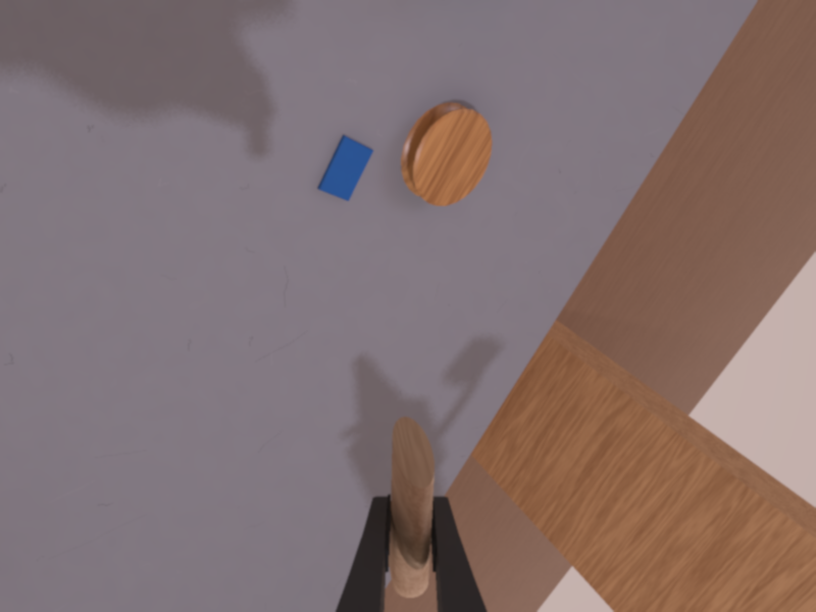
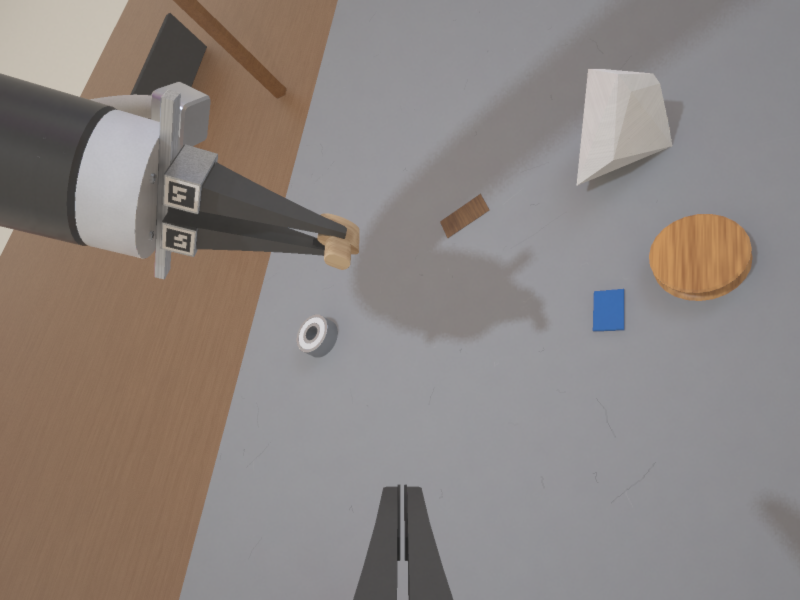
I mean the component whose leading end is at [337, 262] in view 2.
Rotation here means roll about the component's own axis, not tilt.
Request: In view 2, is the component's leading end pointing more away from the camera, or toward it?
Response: toward

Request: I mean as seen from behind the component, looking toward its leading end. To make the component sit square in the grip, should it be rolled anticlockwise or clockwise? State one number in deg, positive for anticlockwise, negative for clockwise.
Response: -9

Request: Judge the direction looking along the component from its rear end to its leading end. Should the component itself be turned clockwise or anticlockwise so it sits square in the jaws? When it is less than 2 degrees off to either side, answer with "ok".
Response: clockwise
